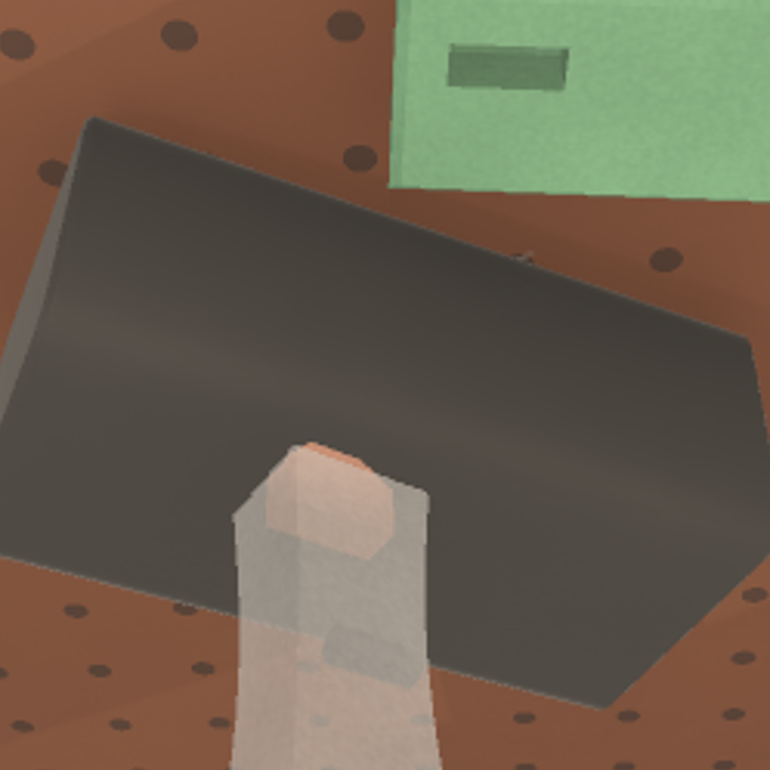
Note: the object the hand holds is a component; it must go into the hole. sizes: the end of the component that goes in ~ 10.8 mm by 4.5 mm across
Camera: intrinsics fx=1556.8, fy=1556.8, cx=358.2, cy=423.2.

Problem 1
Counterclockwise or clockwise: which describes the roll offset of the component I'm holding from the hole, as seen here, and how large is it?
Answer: Clockwise, 29°.
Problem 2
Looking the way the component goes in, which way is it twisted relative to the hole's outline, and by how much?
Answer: Clockwise, 29°
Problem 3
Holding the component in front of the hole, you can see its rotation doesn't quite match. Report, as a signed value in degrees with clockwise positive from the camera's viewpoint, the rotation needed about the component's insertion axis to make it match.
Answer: -29 degrees
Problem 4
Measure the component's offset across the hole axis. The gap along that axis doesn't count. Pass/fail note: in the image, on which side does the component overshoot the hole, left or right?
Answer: Left
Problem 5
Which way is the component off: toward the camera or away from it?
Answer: Away from the camera, 23.6 mm.
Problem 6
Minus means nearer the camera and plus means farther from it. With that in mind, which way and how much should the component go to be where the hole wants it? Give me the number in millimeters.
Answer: -23.6 mm
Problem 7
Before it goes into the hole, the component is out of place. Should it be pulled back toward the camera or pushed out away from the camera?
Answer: Pulled back
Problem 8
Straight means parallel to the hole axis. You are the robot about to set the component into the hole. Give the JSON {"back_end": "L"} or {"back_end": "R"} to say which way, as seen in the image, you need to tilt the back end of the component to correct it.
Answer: {"back_end": "L"}
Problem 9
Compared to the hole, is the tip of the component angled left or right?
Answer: Left.
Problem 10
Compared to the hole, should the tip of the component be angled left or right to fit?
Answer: Right.
